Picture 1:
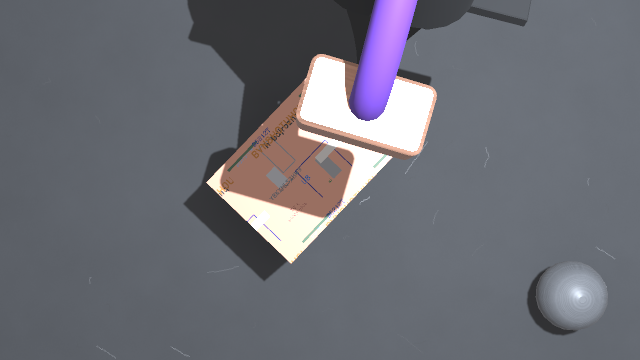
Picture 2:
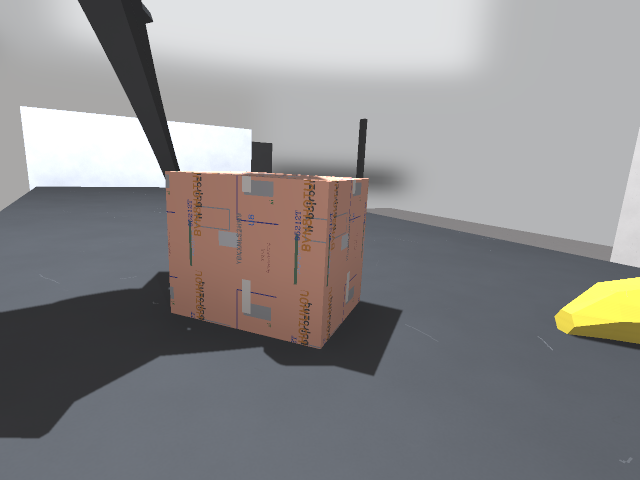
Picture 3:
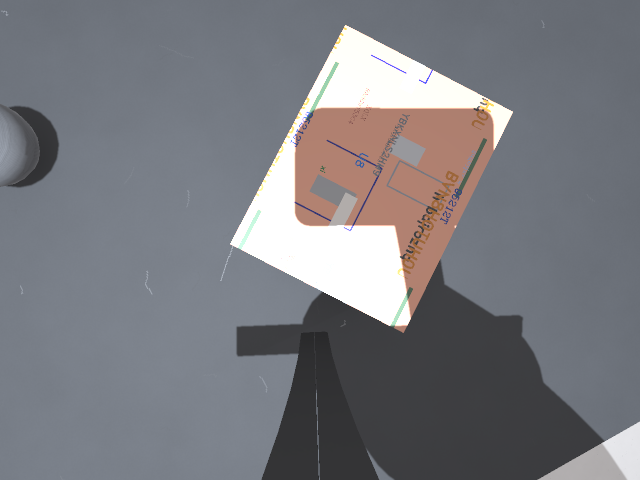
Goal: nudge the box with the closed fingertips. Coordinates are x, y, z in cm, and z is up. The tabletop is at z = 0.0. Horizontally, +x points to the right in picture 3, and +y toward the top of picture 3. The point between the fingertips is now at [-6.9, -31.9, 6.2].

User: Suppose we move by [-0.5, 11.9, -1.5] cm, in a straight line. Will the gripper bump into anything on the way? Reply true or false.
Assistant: true

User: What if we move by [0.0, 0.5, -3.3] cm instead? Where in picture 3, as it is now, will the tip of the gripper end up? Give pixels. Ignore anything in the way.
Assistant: [313, 308]

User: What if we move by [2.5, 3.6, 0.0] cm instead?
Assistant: [386, 234]

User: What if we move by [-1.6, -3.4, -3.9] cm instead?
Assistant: [277, 393]
